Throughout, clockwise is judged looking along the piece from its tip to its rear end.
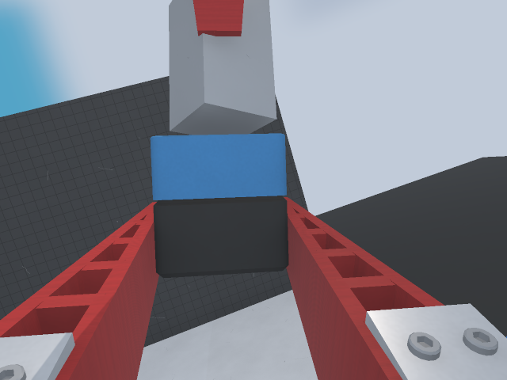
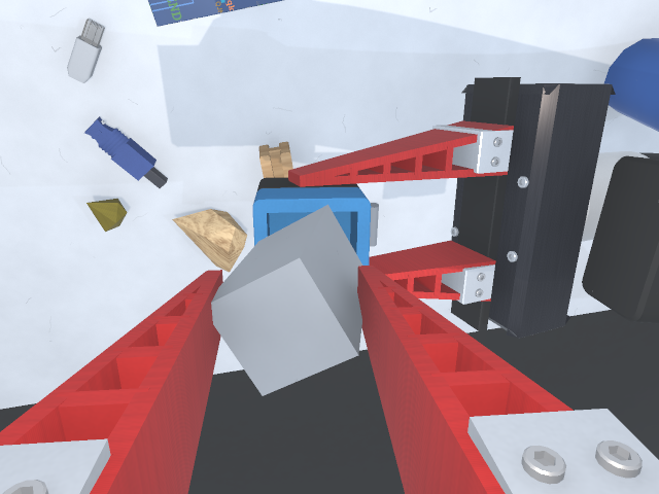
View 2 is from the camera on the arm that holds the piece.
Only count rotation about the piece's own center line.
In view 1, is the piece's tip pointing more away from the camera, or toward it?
toward
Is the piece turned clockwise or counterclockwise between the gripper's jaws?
clockwise
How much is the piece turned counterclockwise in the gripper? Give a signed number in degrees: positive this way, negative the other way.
-30
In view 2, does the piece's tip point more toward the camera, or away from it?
away
